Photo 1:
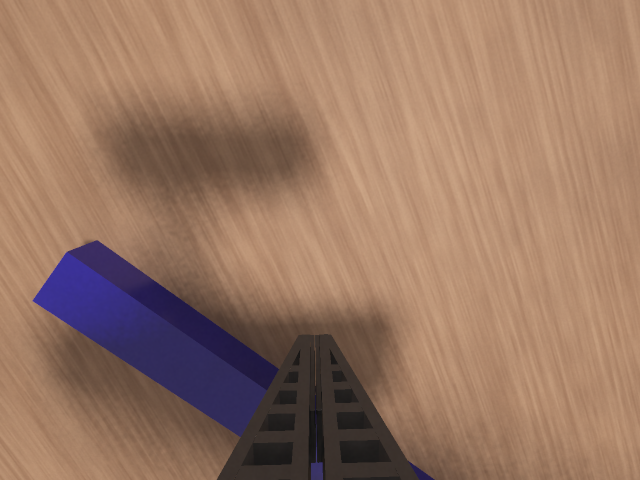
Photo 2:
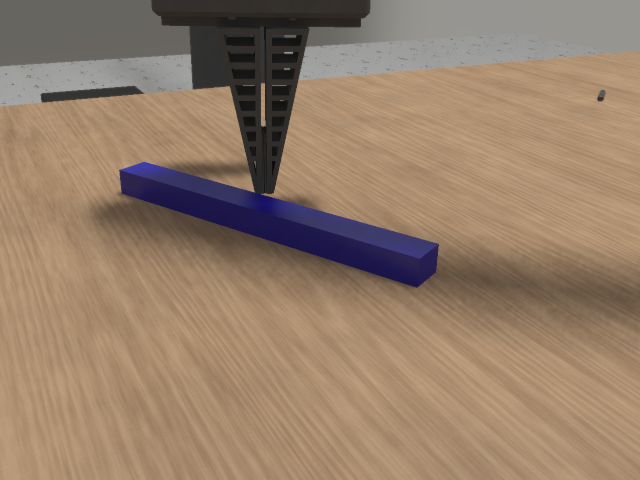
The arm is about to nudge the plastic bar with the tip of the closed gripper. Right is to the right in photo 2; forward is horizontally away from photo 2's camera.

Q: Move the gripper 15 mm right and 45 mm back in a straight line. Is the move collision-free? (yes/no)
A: no
